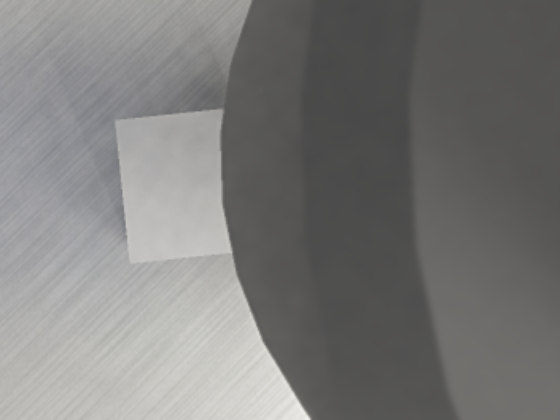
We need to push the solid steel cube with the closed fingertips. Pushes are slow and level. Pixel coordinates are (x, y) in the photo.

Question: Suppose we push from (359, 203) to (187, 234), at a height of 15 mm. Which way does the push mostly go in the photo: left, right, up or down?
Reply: left

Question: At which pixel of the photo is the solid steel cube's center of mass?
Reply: (189, 182)

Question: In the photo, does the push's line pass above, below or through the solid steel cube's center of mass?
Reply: Below it

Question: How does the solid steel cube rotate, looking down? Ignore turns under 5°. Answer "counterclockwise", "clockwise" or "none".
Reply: clockwise
